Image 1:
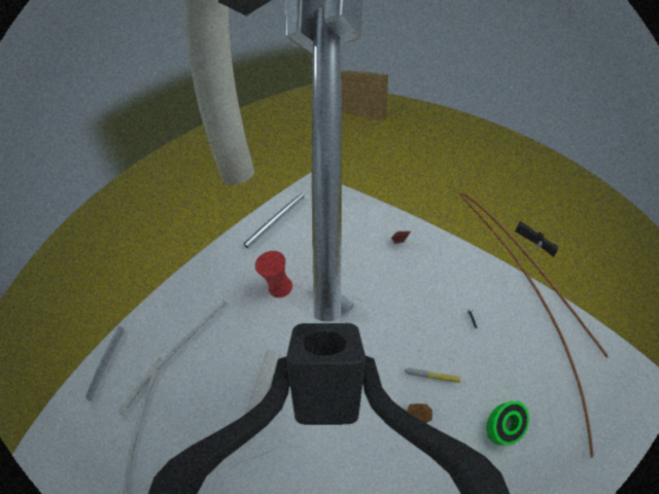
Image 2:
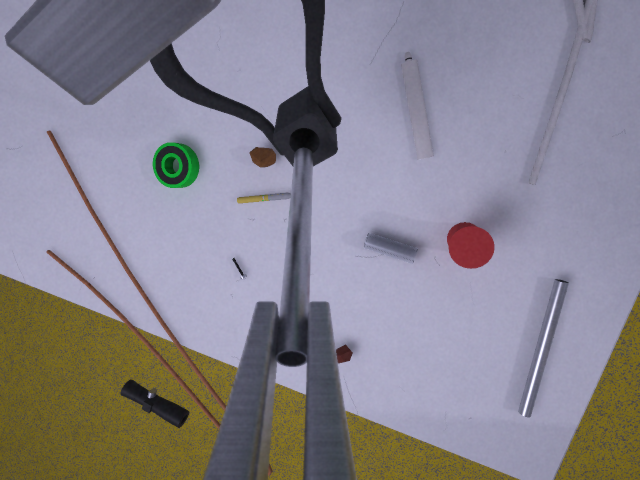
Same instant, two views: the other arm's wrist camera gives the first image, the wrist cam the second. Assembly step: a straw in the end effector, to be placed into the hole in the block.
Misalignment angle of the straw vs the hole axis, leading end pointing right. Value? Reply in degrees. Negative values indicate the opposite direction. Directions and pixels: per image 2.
0
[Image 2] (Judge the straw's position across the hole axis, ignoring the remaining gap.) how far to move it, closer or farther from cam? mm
closer, 1.6 mm
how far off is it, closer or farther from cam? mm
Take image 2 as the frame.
farther, 1.6 mm
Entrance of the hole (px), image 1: (324, 342)
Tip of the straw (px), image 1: (327, 315)
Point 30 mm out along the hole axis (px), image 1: (323, 260)
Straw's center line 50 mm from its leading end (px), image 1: (326, 157)
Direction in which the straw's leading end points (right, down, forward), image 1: [0.00, 0.98, 0.18]
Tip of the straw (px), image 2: (303, 156)
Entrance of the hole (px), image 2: (304, 142)
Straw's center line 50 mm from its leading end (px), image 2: (299, 224)
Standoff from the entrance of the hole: 10.5 mm
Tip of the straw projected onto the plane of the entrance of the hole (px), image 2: (304, 145)
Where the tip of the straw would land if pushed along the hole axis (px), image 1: (327, 340)
